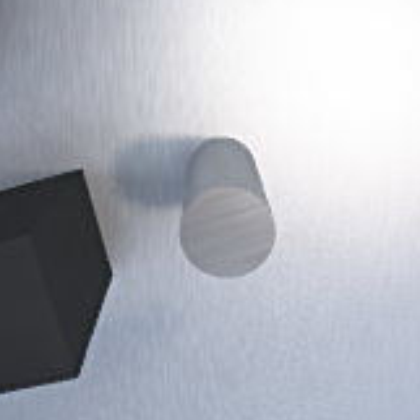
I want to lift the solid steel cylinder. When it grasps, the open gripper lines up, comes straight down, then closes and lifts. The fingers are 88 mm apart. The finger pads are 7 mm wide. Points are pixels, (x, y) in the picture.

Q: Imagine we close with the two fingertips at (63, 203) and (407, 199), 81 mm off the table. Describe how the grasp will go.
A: The fingers miss it, and close on air.
